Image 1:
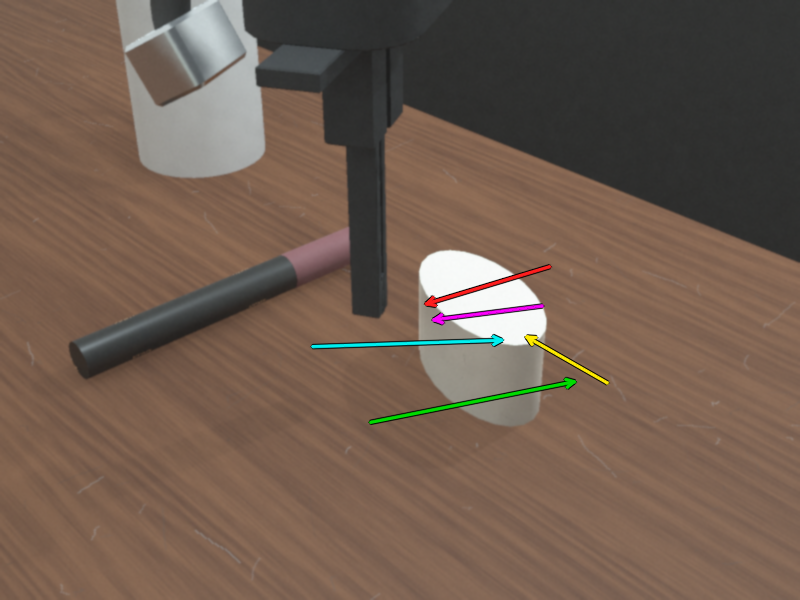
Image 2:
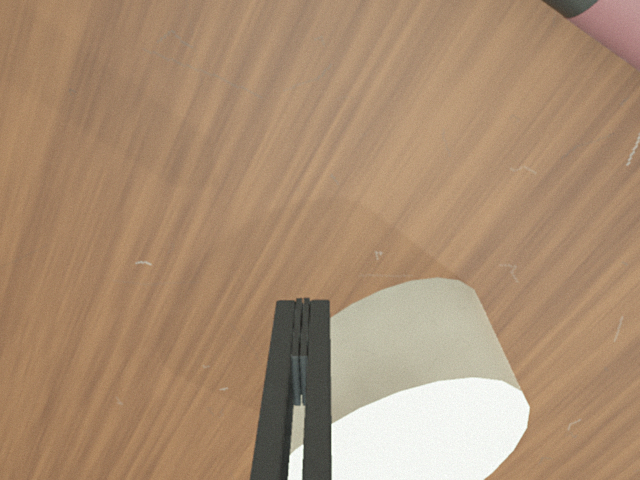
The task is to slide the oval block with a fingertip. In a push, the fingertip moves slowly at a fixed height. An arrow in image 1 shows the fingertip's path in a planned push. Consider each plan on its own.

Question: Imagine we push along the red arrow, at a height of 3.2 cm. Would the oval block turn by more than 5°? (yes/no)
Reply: yes

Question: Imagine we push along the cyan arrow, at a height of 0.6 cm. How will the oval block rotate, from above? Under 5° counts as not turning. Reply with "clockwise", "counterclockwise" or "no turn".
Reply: clockwise
